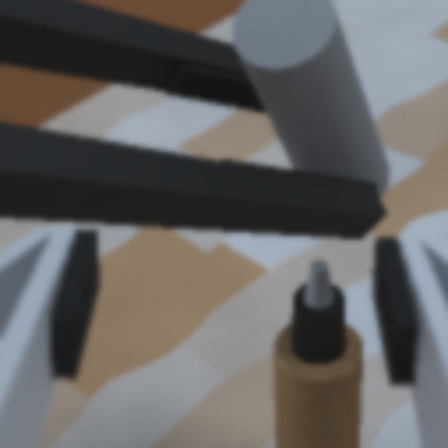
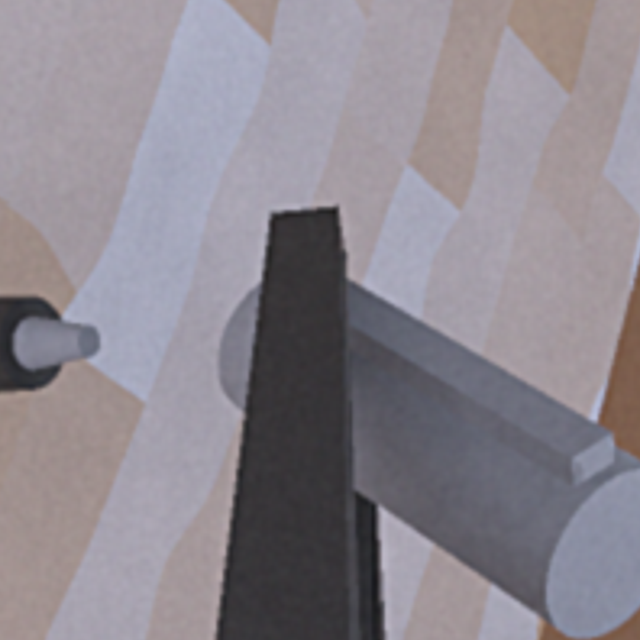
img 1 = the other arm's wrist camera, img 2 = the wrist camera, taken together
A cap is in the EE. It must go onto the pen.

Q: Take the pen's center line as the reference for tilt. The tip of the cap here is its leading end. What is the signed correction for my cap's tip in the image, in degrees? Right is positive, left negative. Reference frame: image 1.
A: -12°
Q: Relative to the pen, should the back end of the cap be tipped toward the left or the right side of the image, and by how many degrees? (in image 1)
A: Toward the right side, 12 degrees
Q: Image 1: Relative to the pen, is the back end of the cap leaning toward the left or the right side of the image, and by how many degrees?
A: Toward the left side, 12 degrees
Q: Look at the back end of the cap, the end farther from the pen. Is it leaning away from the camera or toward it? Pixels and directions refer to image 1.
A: Toward it
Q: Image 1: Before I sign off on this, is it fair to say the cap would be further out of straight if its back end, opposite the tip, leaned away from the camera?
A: No
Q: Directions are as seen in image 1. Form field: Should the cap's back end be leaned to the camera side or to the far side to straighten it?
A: The back end should be leaned 22° to the far side.
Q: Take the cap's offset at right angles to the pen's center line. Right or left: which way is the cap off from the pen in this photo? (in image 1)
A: It's off to the right.
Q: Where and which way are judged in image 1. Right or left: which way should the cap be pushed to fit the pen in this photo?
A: It should be pushed to the left.
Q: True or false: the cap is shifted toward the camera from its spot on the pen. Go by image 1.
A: True
